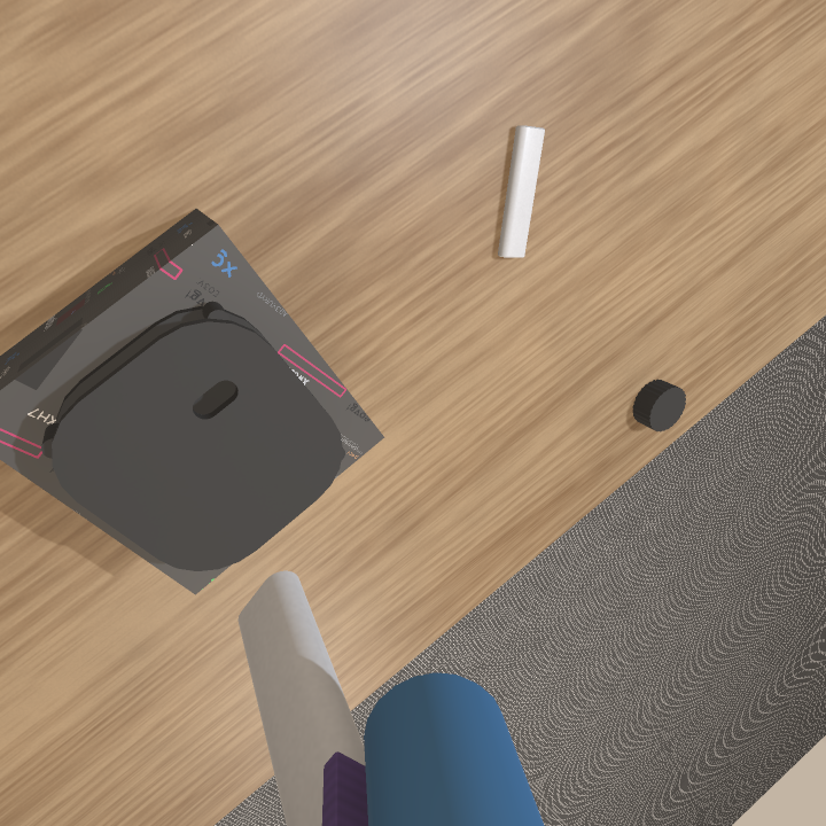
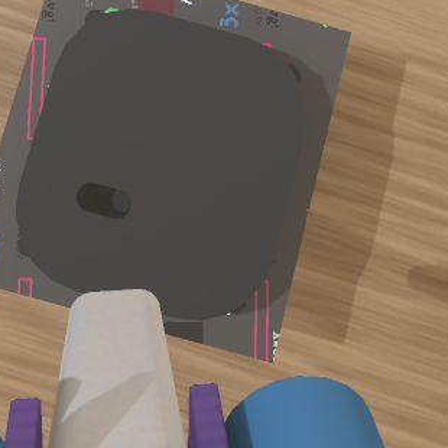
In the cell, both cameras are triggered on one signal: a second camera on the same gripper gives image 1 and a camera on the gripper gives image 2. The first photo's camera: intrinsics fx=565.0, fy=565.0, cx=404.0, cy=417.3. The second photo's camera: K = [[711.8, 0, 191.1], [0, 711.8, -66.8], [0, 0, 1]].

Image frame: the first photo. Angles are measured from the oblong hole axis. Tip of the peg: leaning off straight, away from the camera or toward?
Toward

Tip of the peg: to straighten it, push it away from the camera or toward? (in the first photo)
Away

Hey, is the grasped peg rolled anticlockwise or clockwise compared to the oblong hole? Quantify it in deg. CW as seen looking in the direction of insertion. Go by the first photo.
17.1° anticlockwise

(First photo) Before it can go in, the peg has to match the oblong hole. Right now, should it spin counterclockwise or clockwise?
clockwise

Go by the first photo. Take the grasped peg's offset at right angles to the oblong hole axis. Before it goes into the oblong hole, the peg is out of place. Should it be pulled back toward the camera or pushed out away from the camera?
Pulled back

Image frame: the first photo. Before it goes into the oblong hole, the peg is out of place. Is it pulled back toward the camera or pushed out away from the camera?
Pushed out

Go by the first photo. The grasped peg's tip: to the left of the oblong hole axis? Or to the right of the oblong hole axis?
Left

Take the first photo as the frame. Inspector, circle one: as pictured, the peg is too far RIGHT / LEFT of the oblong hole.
Left
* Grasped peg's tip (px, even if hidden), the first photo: (268, 598)
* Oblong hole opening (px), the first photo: (215, 400)
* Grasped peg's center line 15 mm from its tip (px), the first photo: (294, 683)
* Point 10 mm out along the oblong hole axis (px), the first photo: (222, 416)
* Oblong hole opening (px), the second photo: (103, 200)
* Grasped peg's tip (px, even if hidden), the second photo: (115, 312)
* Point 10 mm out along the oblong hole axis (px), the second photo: (100, 211)
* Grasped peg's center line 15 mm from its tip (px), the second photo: (115, 365)
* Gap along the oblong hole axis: 65.1 mm
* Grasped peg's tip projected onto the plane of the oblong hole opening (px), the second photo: (128, 197)
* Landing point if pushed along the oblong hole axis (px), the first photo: (204, 418)
